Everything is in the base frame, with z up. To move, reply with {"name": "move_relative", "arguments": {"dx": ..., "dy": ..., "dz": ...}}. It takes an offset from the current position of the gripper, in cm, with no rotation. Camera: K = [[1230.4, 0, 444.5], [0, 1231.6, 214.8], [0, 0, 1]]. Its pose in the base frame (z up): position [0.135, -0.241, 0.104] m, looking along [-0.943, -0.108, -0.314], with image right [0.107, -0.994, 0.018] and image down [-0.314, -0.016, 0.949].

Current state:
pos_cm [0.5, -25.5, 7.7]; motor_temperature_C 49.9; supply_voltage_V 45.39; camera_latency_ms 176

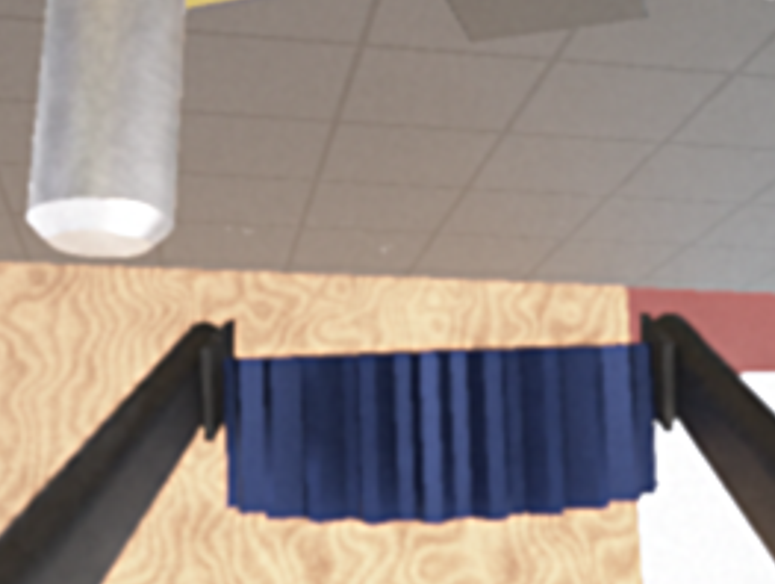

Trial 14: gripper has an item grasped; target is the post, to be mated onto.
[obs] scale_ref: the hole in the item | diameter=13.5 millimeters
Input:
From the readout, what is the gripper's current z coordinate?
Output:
7.7 cm
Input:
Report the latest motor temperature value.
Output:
49.9 C
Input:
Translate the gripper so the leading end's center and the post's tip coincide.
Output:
{"name": "move_relative", "arguments": {"dx": 1.5, "dy": 3.2, "dz": -0.7}}
